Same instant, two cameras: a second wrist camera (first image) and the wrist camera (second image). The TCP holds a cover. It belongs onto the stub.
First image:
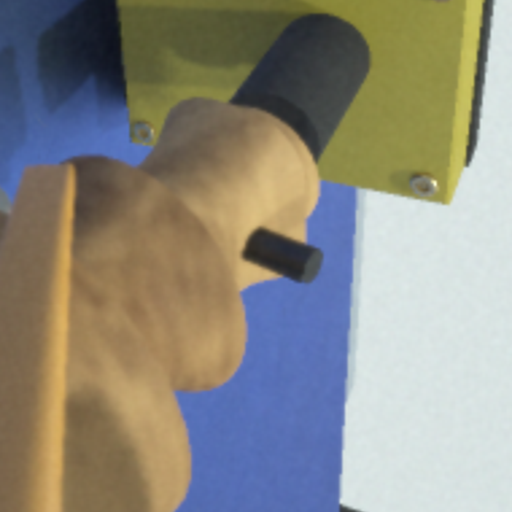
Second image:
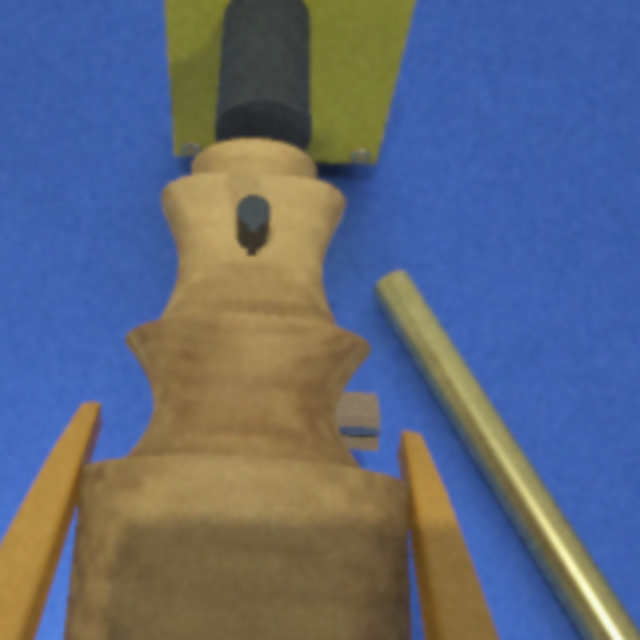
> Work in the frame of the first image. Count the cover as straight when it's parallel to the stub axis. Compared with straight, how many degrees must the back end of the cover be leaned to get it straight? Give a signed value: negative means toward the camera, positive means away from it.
-6°
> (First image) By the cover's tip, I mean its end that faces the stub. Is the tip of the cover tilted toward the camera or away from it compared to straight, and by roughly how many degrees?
Toward the camera, 6°
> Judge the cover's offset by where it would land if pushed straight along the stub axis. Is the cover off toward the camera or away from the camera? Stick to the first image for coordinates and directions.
toward the camera
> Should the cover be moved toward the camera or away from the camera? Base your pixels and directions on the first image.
away from the camera
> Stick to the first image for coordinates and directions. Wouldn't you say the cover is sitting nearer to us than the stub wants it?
Yes
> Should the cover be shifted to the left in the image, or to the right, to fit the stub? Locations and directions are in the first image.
It should be shifted to the left.
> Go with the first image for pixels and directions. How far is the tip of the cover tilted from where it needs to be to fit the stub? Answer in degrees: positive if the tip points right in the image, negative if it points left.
+10°
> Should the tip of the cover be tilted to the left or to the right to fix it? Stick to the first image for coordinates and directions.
The tip should be tilted to the left.
